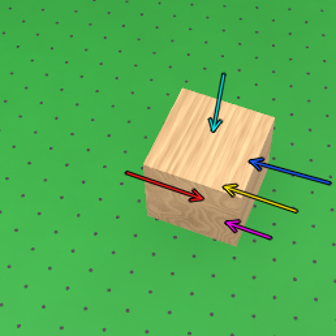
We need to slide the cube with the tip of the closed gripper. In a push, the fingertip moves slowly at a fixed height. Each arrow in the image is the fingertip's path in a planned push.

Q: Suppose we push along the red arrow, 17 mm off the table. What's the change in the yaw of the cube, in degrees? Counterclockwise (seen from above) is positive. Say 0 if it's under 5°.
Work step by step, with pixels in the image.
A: The push goes from (126, 172) to (202, 198).
In the image, it goes mostly right.
The center of mass is at (209, 167). Projected to the push's height, it's at (209, 178).
The push's line passes below the center of mass.
Pushing right, below the center of mass, turns it counterclockwise.
Answer: 41
